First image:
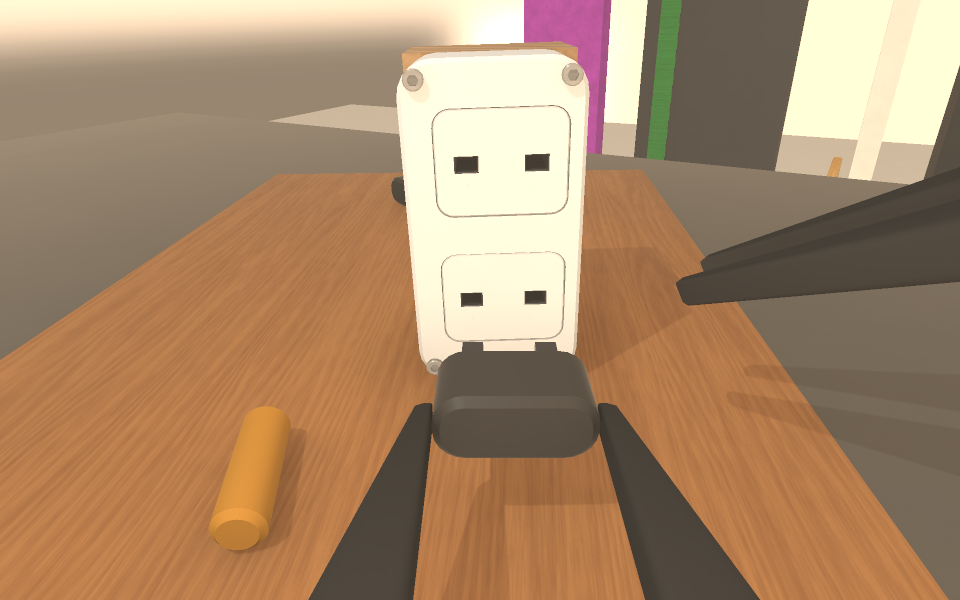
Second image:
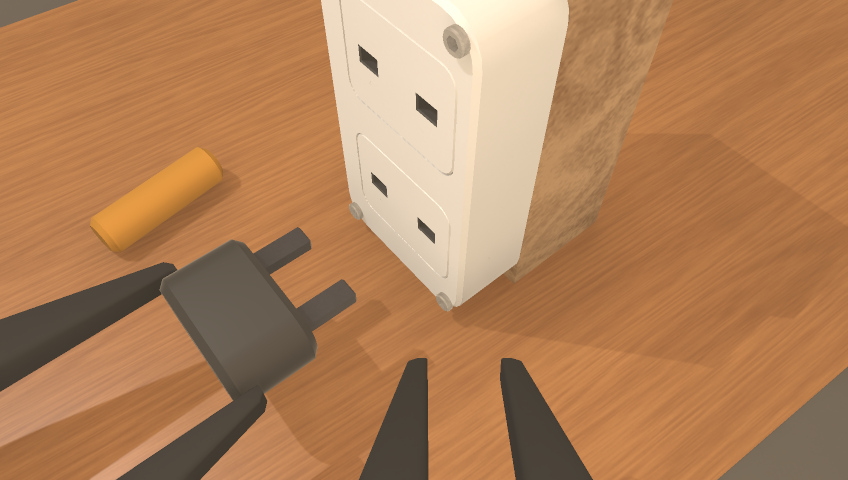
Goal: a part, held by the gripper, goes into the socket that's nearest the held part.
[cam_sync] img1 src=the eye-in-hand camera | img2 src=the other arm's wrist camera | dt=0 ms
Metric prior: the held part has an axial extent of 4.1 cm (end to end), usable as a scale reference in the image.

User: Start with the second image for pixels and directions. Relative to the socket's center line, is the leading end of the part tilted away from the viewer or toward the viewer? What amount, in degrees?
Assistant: 0°

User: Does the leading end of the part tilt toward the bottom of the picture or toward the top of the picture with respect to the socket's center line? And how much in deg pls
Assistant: 1° down

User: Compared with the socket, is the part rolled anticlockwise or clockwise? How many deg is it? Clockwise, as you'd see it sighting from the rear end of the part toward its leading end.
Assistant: 2° clockwise

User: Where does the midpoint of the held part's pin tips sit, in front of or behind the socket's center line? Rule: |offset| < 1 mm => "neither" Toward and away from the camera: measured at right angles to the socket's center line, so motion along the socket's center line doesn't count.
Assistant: behind

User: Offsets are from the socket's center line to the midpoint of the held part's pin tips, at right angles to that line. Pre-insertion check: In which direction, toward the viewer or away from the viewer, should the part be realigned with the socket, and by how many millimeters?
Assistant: Toward the viewer, 2.4 mm

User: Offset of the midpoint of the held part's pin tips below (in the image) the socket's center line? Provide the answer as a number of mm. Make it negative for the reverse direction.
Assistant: 1.8
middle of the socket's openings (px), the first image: [503, 298]
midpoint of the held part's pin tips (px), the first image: [508, 346]
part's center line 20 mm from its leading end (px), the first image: [512, 384]
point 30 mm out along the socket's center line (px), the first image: [508, 343]
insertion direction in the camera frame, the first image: [-0.01, -0.45, 0.89]
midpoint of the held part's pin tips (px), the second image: [327, 262]
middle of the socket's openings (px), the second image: [402, 207]
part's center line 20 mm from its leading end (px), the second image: [266, 301]
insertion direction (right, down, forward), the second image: [0.77, -0.52, 0.37]
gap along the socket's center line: 27.0 mm
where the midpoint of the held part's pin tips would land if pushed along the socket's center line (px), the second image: [402, 213]
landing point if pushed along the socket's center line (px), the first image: [504, 306]

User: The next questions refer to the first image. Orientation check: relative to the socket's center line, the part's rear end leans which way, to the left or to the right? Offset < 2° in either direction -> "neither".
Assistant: neither
